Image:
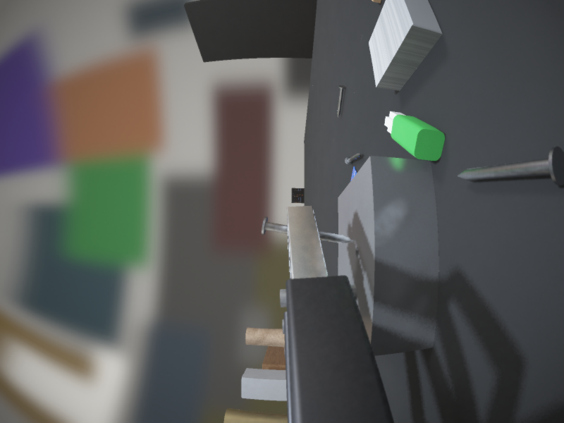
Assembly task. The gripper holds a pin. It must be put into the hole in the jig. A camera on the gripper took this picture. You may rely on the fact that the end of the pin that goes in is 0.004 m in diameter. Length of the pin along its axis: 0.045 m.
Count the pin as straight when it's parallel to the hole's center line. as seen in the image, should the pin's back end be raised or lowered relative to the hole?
it should be lowered.

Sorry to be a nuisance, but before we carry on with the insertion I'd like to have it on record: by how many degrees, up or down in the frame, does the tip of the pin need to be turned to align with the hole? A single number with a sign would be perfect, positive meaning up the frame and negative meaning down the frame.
+9°

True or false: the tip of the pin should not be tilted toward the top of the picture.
False

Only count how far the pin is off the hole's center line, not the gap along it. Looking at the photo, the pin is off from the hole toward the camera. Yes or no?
Yes

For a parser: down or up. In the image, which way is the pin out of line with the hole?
up

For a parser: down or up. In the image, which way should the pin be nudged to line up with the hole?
down

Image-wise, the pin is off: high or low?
High
